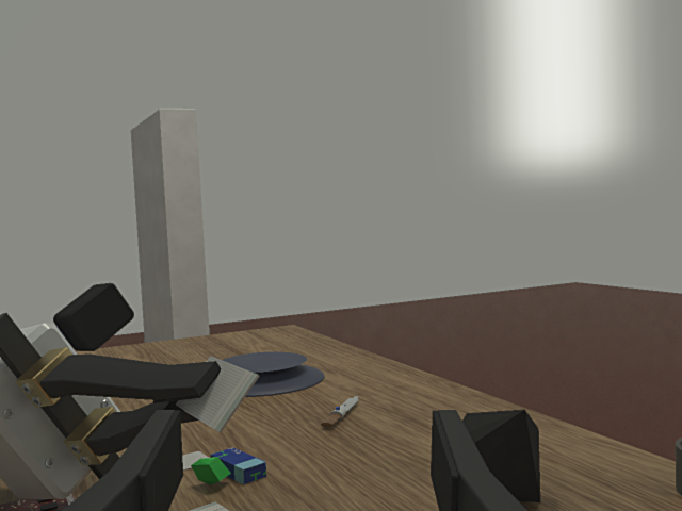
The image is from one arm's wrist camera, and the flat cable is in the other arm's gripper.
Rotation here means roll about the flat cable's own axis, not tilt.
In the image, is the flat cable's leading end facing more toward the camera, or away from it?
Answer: Toward

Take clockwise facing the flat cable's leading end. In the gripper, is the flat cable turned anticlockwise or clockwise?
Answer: Anticlockwise

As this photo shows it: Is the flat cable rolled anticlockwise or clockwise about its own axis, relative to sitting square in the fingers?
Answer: Anticlockwise

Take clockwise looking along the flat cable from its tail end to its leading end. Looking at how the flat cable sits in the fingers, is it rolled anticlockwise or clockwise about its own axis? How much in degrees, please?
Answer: 17° clockwise
